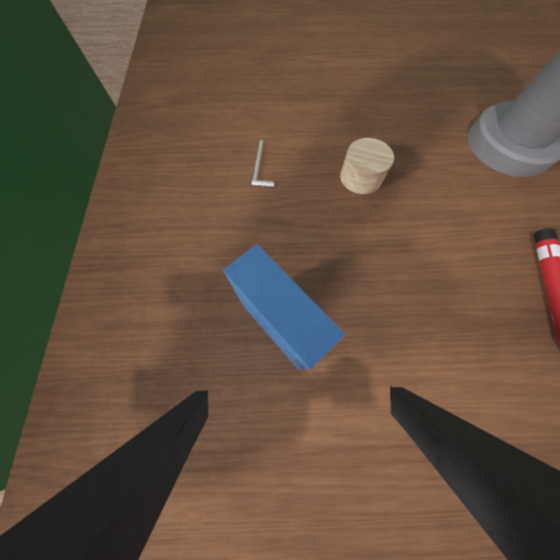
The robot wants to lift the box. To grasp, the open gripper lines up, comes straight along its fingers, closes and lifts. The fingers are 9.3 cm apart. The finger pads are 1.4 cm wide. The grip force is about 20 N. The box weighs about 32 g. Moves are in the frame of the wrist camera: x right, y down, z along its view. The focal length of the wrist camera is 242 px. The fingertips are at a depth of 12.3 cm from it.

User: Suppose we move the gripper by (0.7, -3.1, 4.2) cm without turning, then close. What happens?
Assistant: It's held firmly, and lifts cleanly.

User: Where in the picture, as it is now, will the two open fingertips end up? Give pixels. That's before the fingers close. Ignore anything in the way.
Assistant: (236, 326) and (371, 323)
